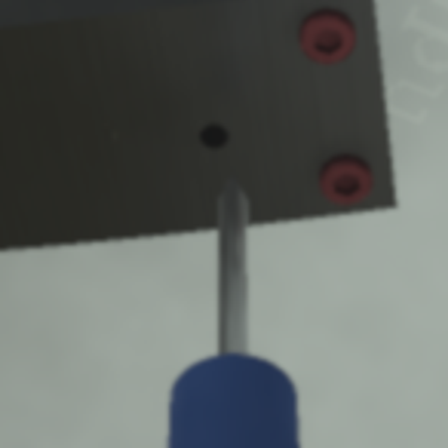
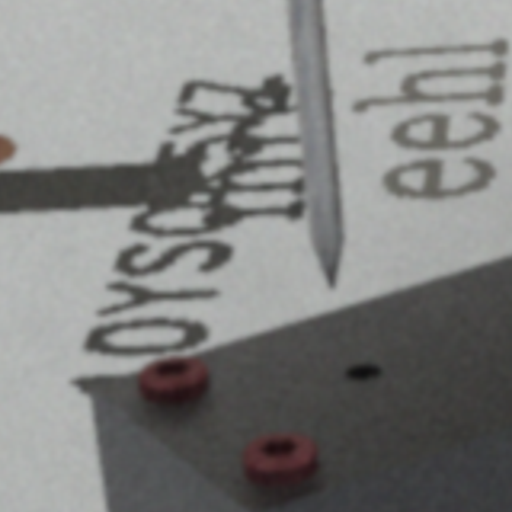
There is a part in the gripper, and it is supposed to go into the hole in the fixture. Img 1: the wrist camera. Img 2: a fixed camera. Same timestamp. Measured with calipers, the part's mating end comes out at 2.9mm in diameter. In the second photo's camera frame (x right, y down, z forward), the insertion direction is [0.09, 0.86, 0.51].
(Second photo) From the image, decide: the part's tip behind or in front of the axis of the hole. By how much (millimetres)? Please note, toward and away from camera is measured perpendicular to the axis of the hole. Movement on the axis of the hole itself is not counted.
In front, 0.5 mm
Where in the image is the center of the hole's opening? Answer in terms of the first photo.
(214, 136)
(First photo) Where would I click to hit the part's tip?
(232, 177)
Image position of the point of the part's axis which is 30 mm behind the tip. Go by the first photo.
(233, 362)
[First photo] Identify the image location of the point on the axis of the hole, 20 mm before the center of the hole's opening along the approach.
(212, 243)
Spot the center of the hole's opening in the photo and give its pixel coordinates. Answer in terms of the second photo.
(363, 372)
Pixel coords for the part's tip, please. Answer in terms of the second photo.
(332, 289)
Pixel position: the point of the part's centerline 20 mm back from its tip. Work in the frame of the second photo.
(309, 54)
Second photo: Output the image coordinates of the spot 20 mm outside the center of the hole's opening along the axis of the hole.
(342, 145)
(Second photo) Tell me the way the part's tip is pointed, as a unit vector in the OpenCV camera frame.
[0.09, 0.86, 0.51]
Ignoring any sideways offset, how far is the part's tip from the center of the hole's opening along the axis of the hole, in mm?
7.9 mm
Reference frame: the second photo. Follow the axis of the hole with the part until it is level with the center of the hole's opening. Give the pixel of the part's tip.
(340, 377)
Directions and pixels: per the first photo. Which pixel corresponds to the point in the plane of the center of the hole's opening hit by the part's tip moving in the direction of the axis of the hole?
(232, 137)
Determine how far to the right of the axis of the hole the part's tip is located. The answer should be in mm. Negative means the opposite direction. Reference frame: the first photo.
2.0
